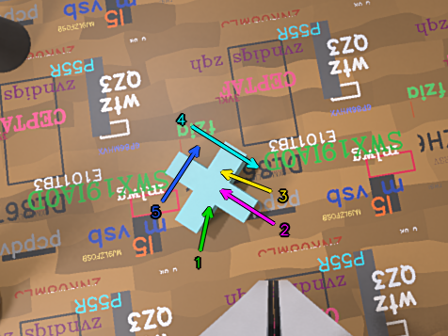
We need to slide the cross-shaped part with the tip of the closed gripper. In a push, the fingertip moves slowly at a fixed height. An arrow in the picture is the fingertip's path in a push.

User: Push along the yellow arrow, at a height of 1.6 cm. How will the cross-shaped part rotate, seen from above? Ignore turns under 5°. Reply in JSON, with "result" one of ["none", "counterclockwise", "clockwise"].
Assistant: {"result": "counterclockwise"}
